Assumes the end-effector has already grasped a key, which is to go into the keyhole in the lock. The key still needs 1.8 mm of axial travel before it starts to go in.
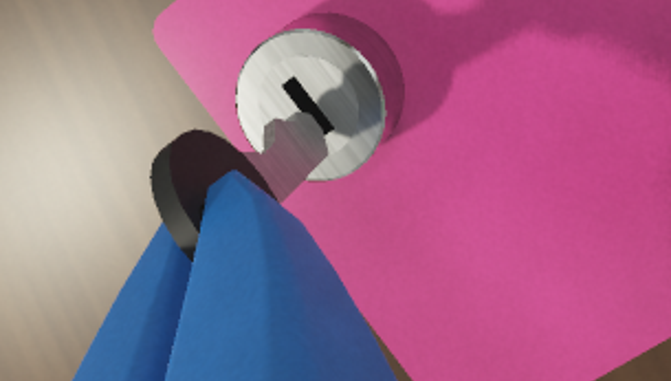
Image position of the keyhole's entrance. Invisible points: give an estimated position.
(307, 106)
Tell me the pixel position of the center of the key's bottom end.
(310, 125)
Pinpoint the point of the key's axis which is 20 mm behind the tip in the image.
(260, 172)
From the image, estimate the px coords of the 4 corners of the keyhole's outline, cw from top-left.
(280, 85), (294, 75), (335, 128), (321, 138)
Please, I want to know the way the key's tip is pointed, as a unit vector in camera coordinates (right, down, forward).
[0.36, -0.19, 0.91]
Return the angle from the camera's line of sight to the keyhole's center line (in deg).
24.9
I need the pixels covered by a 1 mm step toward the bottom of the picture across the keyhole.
6.9
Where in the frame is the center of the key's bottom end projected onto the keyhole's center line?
(303, 110)
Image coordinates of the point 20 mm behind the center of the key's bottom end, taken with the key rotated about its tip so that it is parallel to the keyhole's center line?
(260, 172)
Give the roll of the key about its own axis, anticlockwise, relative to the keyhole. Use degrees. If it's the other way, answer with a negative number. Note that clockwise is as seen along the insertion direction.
-0.2
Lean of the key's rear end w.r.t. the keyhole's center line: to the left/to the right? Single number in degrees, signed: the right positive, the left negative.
0.0
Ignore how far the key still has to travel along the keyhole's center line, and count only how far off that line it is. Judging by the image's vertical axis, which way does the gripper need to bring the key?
Up
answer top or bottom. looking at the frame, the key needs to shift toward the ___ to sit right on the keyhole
top
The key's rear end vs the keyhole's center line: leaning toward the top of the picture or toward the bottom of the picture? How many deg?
0.0°
